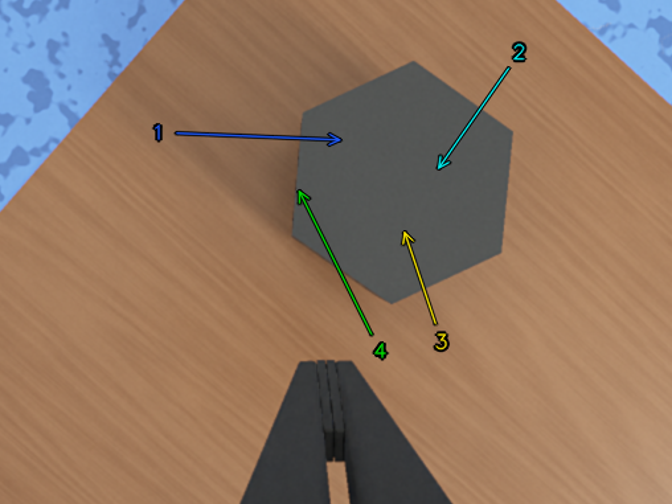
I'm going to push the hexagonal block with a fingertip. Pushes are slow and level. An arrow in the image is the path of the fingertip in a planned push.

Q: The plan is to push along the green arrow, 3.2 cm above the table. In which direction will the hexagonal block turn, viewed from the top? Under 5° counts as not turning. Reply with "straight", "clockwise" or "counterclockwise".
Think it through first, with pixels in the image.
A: The push goes from (371, 334) to (299, 191).
In the image, it goes mostly up.
The center of mass is at (392, 188). Projected to the push's height, it's at (398, 185).
The push's line passes left of the center of mass.
Pushing up, left of the center of mass, turns it clockwise.
Answer: clockwise
